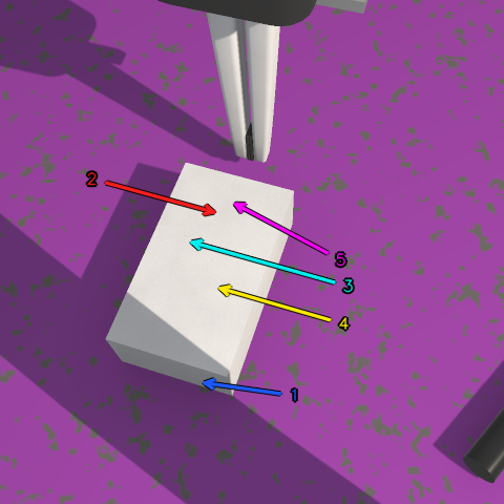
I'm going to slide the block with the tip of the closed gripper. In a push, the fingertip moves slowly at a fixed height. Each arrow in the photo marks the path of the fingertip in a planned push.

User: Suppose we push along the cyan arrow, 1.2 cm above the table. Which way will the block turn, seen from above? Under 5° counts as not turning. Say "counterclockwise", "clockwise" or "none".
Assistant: counterclockwise

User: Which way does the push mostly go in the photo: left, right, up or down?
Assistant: left

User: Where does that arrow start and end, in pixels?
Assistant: From [333, 282] to [192, 242]
